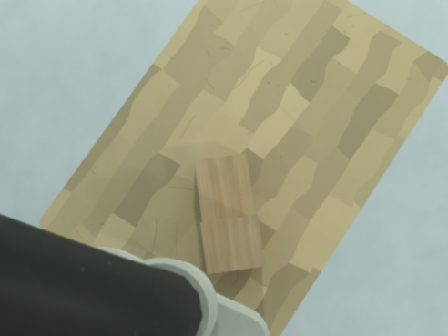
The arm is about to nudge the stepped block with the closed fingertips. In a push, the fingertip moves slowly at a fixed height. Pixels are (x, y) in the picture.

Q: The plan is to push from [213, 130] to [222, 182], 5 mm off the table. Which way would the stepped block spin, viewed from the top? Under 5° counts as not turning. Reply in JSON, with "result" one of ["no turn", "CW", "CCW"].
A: {"result": "no turn"}
